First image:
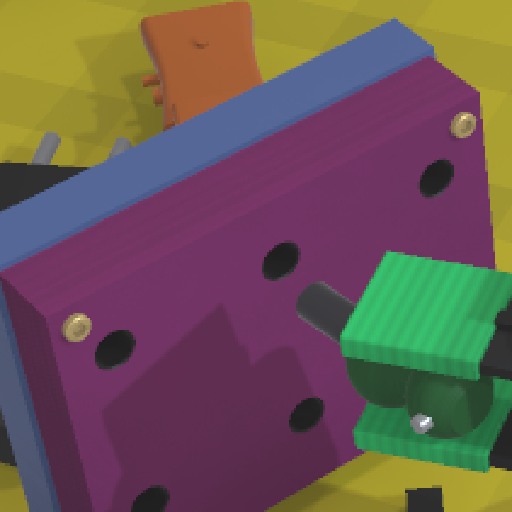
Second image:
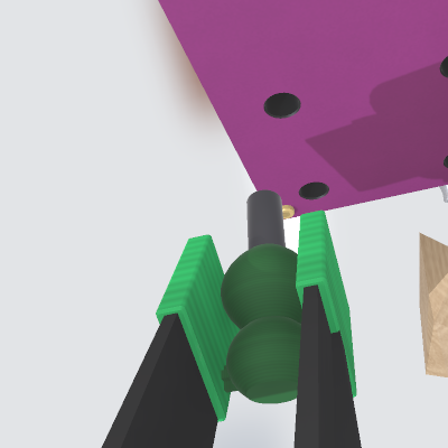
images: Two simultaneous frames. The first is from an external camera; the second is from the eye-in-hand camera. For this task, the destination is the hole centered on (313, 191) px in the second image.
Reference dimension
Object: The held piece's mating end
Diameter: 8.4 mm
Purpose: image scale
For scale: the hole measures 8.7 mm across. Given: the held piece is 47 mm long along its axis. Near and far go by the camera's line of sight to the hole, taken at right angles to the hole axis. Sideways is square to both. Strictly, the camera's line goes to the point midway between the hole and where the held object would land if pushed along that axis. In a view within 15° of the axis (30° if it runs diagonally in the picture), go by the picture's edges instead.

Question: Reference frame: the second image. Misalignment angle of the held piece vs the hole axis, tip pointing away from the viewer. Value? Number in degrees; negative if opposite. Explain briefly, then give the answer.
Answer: If it were straight, the held piece would be seen about 56° from end-on
It's seen about 50° from end-on
Its rear end leans 56 - 50 = 6° toward the viewer, so its tip points away from the viewer
So: 6
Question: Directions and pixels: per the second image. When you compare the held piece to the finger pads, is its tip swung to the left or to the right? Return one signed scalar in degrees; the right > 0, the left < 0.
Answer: 0
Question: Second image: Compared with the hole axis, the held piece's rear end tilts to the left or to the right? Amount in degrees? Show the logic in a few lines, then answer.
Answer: Tip at (264,200)
30 mm back along its center line: (270,312)
If it were straight, that would be at (274,318)
The difference has a component of 2.2 px to the left
At about 4.8 px/mm, that's 2.2 / 4.8 = 0.5 mm
Its rear end leans asin(0.5 / 30) = 1° that way, so its tip points to the right
So: Left, 1°
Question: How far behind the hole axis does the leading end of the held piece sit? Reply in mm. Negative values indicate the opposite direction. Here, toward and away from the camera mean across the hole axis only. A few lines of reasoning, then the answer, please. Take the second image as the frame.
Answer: The second image: tip at (264,200), hole at (313,191)
The first image: tip at (311,299), hole at (114,350)
Let g be the gap along the axis, d the offset away from the second image's camera, and s the offset to the right in the second image
s ≈ -13.7 mm
In the second image it looks 0.5 mm out along the axis: 0.83 g + 0.56 d + 0.03 s = 0.5
In the first image it looks 20.6 mm out along the axis: 0.73 g - 0.38 d + 0.57 s = 20.6
Solving: g = 22.4 mm, d = -31.6 mm
So: -31.6
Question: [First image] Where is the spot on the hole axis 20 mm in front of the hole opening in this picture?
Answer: (169,401)
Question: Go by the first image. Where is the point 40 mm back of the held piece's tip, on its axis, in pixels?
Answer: (448,392)
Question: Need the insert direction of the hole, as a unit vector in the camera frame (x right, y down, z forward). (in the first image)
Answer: [-0.66, -0.51, 0.54]
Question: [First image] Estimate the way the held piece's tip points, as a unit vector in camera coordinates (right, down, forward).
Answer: [-0.74, -0.46, 0.49]
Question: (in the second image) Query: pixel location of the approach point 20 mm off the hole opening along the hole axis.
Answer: (322,247)
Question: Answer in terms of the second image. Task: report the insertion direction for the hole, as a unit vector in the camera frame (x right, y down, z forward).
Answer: [-0.12, -0.80, 0.59]
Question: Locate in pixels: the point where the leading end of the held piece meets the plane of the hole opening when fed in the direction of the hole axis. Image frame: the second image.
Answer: (258,130)
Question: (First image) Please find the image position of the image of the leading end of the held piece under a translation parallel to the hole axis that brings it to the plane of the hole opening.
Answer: (248,245)
